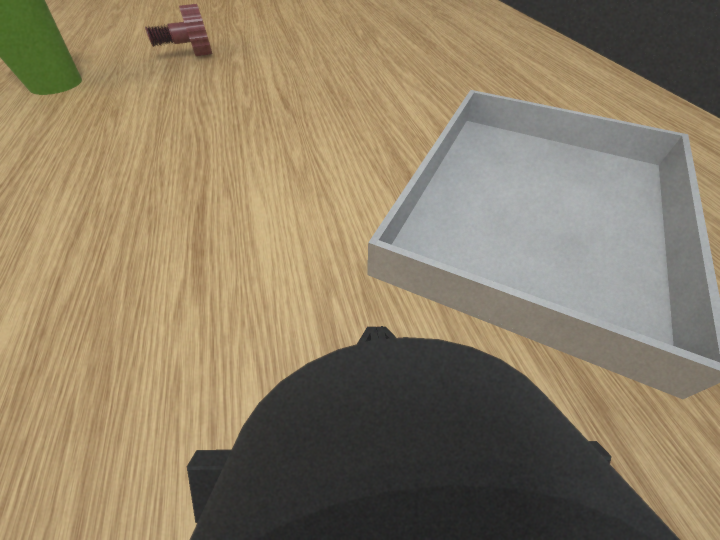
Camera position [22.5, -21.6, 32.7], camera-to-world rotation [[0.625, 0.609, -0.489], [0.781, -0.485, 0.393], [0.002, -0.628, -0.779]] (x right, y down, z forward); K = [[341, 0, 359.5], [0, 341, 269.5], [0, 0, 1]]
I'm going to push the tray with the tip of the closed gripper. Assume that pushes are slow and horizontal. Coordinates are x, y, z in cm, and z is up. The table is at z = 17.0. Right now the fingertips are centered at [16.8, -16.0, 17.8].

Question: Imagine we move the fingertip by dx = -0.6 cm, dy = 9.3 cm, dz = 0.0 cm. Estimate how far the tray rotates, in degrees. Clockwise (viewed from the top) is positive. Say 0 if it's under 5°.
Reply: 0

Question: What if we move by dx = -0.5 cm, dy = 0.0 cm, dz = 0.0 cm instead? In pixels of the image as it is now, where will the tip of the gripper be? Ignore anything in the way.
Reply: [370, 328]
